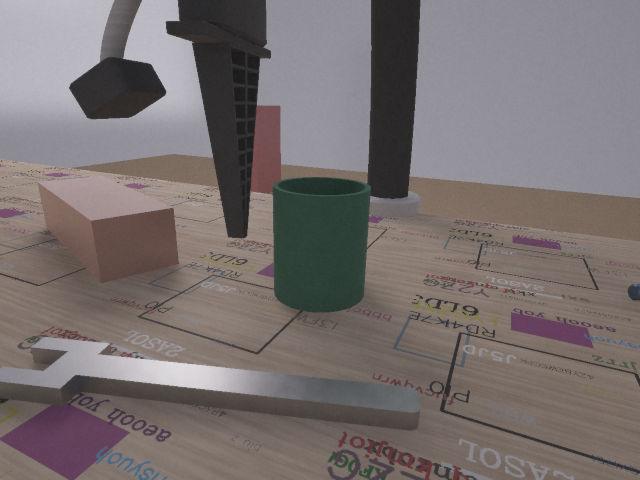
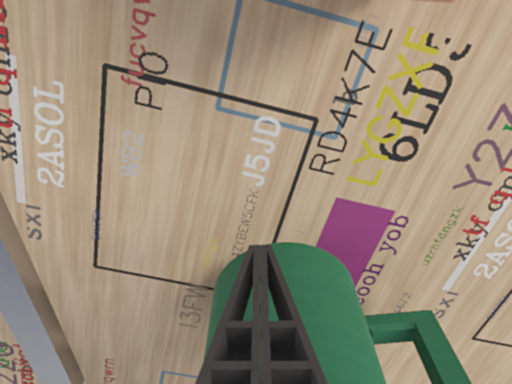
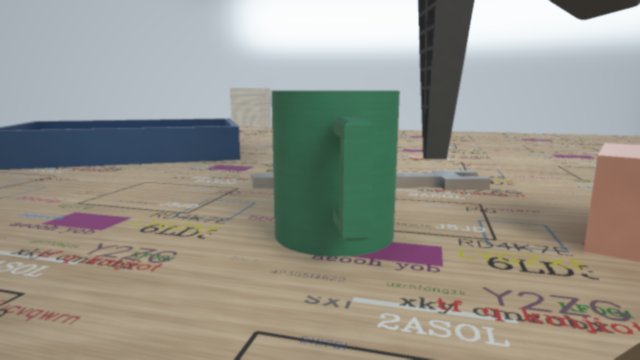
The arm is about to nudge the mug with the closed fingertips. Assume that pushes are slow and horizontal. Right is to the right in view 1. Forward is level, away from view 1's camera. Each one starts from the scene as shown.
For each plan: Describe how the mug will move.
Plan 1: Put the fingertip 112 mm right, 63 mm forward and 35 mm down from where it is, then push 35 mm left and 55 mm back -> It slides, and turns clockwise by about 35° (seen from above).
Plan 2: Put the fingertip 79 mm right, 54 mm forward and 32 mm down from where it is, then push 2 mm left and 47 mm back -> It slides, and turns clockwise by about 15° (seen from above).
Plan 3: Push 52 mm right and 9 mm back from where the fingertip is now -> It slides, and turns counterclockwise by about 15° (seen from above).
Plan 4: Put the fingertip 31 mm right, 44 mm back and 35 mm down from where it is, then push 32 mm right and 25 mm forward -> It slides, and turns counterclockwise by about 30° (seen from above).
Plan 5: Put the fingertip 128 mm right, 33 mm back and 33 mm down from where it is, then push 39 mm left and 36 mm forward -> It slides, and turns counterclockwise by about 10° (seen from above).
